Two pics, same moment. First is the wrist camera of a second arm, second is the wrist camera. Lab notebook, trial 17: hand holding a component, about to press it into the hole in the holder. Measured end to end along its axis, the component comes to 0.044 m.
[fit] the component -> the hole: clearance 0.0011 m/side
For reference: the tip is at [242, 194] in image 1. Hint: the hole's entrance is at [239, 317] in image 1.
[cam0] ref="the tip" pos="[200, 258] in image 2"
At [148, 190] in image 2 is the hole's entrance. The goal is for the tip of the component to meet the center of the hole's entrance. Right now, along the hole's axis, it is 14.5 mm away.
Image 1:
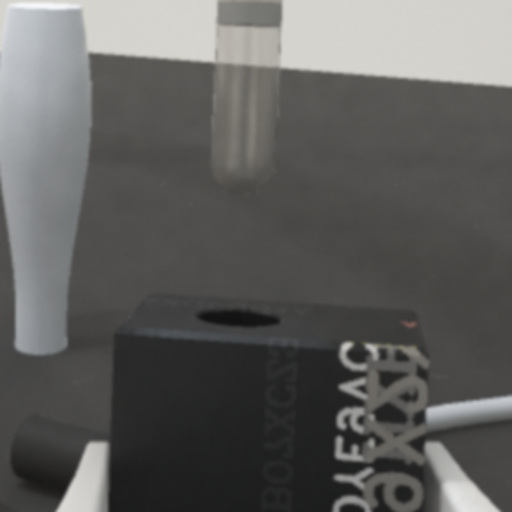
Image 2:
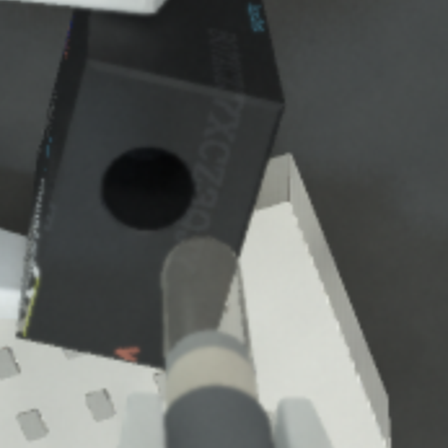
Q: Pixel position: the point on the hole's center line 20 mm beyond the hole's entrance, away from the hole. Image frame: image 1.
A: [245, 153]
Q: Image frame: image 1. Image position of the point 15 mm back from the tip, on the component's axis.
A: [247, 75]
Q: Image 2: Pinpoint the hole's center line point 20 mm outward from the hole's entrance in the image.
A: [150, 279]
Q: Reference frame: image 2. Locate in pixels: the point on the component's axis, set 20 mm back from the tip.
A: [209, 362]
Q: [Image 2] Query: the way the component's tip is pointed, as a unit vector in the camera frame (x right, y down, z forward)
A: [0.00, -0.31, 0.95]
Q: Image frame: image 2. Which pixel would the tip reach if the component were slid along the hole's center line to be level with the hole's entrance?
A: [195, 195]
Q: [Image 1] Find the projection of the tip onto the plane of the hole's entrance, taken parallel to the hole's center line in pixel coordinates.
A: [237, 308]
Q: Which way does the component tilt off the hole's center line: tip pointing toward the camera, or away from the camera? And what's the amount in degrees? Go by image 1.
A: 0.0°
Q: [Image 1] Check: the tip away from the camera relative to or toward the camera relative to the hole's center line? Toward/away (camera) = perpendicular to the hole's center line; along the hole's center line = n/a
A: away
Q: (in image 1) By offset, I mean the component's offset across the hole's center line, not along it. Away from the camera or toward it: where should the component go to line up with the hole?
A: Toward it
